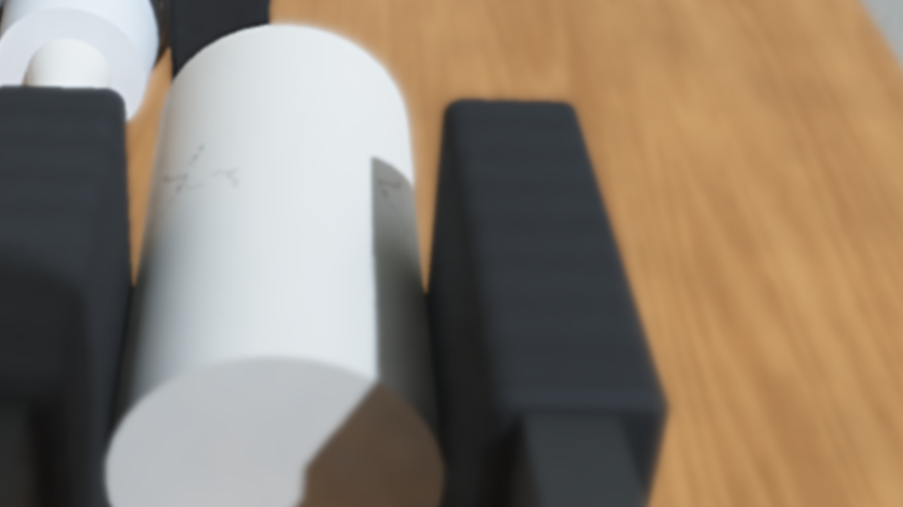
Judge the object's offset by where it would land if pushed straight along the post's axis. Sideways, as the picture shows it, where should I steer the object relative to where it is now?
Further left
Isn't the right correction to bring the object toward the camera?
No
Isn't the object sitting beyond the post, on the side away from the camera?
No
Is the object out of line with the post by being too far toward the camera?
Yes
